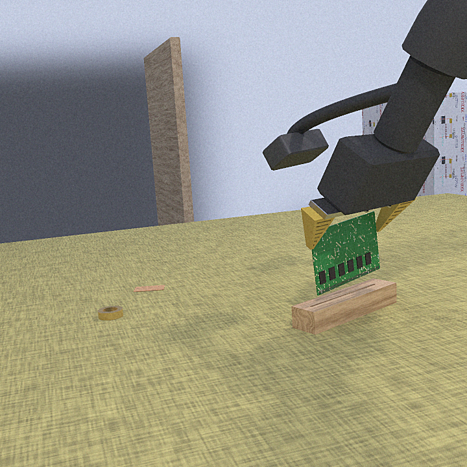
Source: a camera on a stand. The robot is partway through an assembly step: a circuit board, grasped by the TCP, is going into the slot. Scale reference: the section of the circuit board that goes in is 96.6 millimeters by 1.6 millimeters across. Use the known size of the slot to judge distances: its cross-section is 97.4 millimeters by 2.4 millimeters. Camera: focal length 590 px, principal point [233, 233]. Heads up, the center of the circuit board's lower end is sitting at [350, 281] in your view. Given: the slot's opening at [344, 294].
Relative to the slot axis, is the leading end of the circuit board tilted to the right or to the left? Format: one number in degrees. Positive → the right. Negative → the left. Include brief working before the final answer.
Leading end at [350, 281]
50 mm back along its center line: [344, 232]
If it were straight, that would be at [348, 232]
The difference has a component of 3.9 px to the left
At about 1.04 px/mm, that's 3.9 / 1.04 = 3.8 mm
Its top leans asin(3.8 / 50) = 4° that way, so its leading end points to the right
Answer: 4
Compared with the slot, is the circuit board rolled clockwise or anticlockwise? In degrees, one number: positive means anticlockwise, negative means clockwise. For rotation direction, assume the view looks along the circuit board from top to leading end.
0
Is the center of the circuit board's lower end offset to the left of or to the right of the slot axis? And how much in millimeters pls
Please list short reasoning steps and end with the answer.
Leading end at [350, 281], slot at [344, 294]
Gap along the axis ≈ 10.9 mm
Pushed straight in, it lands at [350, 291]
Its miss has a component of 6.1 px to the right
Scale that way ≈ 1.02 px/mm
Offset = 6.1 / 1.02 = 6.0 mm
Answer: 6.0 mm right
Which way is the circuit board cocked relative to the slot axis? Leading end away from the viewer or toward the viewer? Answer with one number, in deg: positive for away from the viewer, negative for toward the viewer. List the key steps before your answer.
If it were straight, the circuit board would be seen about 75° from end-on
It's seen about 73° from end-on
Its top leans 75 - 73 = 2° toward the viewer, so its leading end points away from the viewer
Answer: 2
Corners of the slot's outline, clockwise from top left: [311, 306], [372, 284], [374, 284], [312, 306]
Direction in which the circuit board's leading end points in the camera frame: [0.14, 0.97, 0.19]
